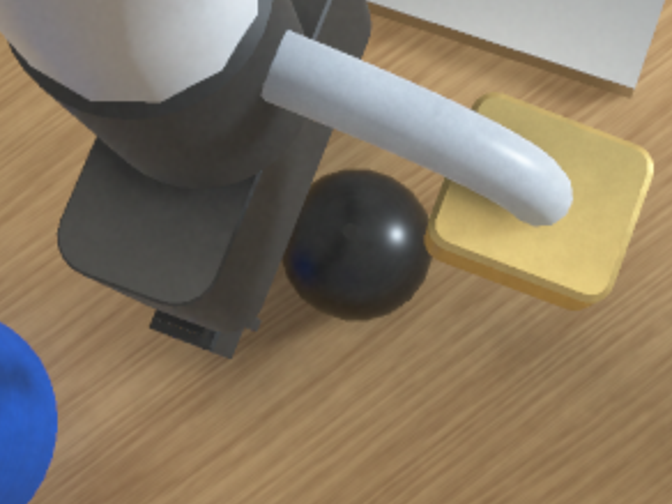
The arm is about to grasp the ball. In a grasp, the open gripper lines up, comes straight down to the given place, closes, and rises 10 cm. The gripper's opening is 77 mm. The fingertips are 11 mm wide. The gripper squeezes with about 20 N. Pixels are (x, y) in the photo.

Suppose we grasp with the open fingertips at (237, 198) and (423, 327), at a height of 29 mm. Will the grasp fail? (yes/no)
no
